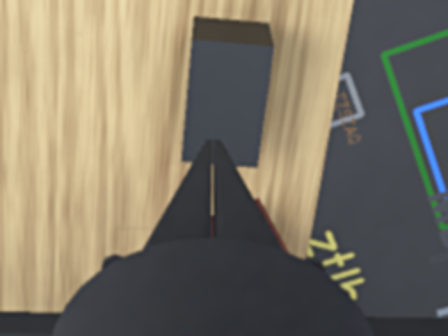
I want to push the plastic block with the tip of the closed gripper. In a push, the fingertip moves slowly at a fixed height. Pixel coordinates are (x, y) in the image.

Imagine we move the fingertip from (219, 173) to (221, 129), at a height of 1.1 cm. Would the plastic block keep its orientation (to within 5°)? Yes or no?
Yes
